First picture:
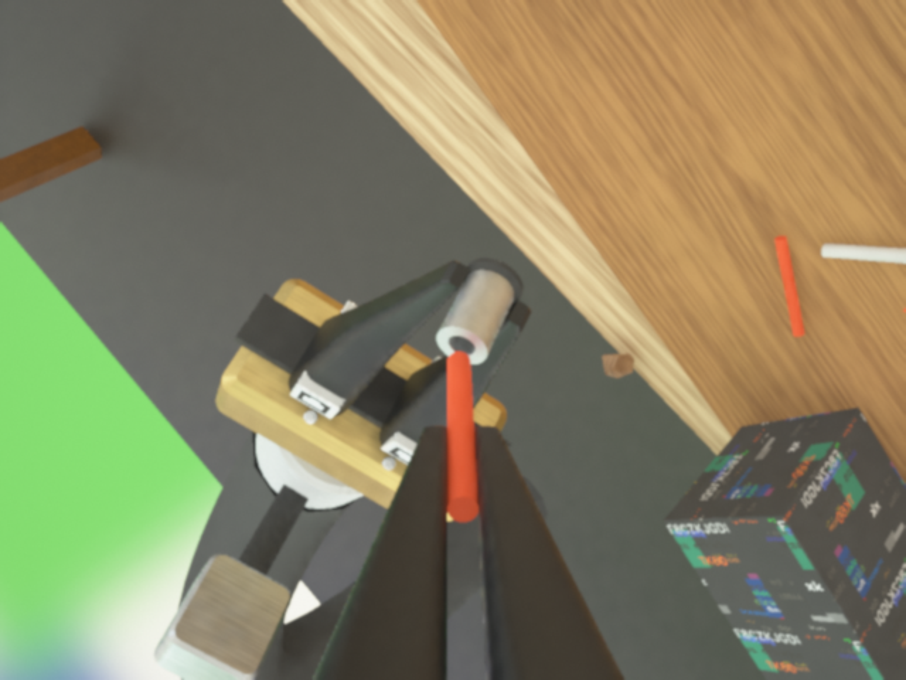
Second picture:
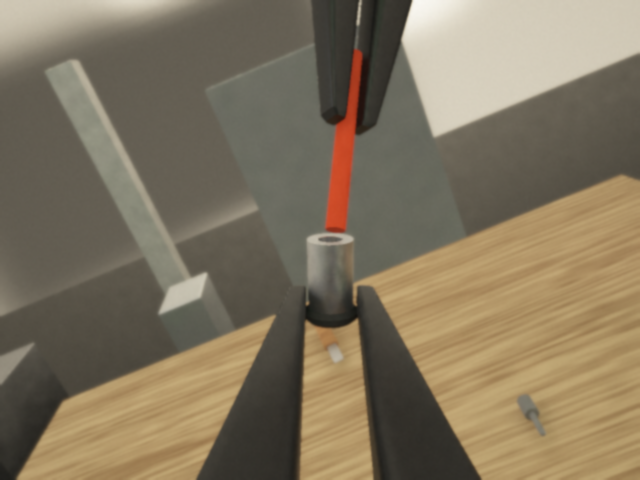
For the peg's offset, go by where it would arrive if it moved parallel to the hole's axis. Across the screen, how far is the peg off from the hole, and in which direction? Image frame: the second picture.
1 mm to the right
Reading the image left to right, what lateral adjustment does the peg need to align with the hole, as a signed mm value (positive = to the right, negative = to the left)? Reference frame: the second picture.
-1 mm
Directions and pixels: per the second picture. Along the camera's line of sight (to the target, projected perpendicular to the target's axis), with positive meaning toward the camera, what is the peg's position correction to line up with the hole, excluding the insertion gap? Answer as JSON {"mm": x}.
{"mm": -2}
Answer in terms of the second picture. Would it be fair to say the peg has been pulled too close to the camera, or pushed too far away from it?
pulled
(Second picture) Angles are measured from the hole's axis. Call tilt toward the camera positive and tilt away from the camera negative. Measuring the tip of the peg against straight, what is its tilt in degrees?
+32°
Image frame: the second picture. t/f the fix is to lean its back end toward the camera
true
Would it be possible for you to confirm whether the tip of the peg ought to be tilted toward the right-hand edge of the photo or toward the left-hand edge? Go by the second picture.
It ought to be tilted toward the right-hand edge.
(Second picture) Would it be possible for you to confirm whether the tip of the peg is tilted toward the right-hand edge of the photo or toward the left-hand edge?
It is tilted toward the left-hand edge.
